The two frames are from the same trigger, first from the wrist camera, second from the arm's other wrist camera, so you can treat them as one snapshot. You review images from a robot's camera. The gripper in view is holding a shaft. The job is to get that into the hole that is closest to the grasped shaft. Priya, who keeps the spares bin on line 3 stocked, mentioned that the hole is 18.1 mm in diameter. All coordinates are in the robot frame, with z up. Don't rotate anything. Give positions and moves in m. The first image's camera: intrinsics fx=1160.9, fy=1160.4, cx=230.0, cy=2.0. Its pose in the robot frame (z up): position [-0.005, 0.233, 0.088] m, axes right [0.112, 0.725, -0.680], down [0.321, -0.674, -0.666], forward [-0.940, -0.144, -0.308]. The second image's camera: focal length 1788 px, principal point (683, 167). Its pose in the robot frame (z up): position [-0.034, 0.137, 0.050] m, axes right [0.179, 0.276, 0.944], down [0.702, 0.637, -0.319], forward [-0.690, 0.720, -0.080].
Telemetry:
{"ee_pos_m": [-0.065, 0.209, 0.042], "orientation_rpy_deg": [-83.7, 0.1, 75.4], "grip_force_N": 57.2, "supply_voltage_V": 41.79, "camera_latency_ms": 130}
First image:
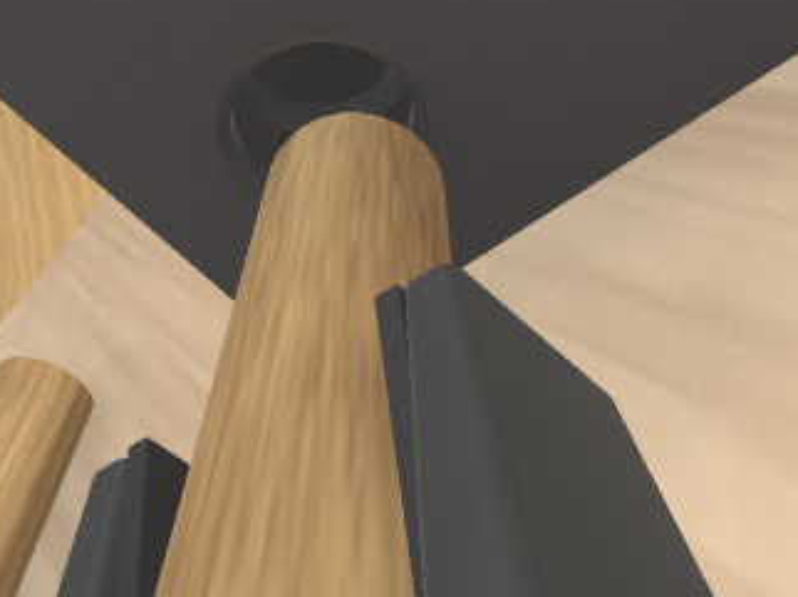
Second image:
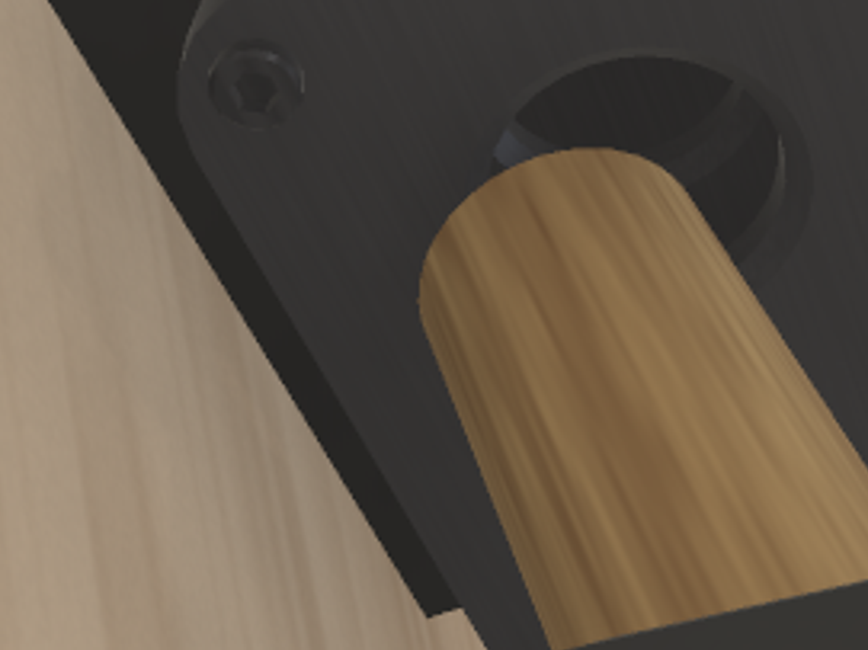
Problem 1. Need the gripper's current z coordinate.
0.042
